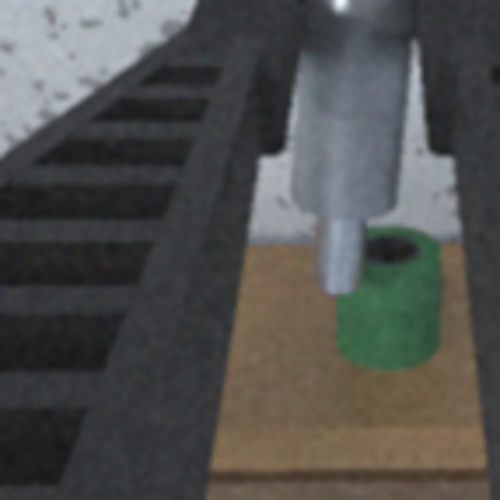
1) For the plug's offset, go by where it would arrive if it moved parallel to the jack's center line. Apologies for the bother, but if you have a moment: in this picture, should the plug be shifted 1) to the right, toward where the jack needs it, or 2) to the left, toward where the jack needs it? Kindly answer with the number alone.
1

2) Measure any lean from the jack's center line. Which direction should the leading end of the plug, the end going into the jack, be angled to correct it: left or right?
right

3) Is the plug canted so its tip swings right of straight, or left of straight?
Left

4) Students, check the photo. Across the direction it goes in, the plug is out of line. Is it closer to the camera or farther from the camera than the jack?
Closer
